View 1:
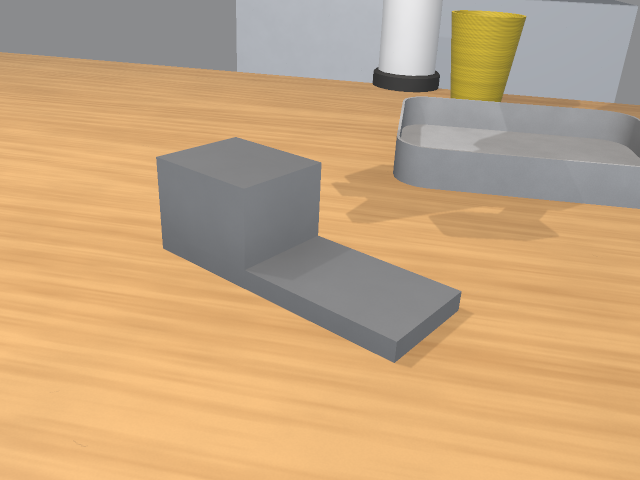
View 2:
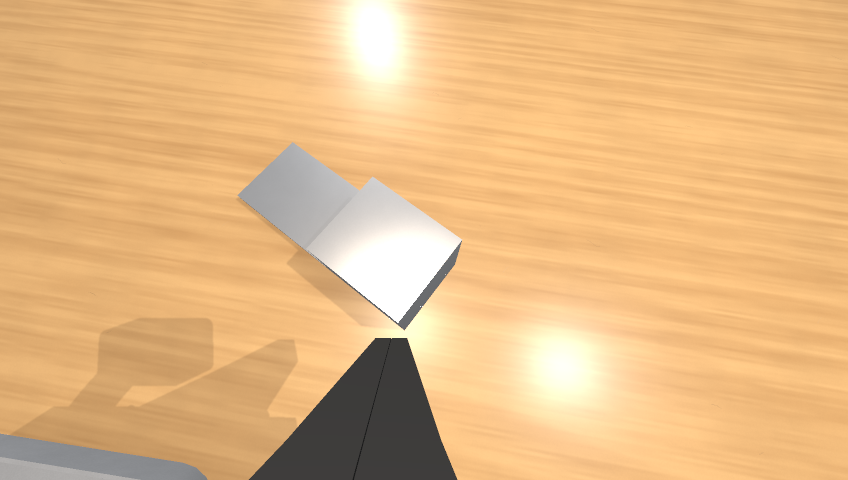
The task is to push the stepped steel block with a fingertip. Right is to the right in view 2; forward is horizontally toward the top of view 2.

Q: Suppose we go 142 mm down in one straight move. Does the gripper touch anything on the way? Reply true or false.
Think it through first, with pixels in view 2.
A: Path of the gripper's tip: (392, 356) to (412, 357)
Height above the table: 137 mm to -5 mm
After 135 mm, a finger hits the table at (412, 364).
Answer: true
